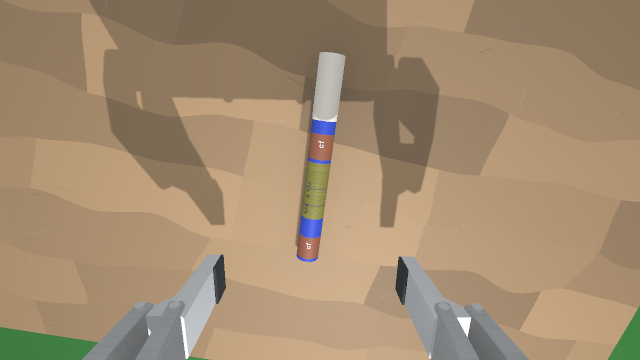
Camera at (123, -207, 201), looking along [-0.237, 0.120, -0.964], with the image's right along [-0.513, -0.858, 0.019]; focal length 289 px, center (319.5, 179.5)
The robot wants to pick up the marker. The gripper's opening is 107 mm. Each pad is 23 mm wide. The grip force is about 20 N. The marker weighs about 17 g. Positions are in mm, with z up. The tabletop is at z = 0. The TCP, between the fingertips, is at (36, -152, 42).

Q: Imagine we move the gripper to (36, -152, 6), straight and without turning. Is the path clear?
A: Yes
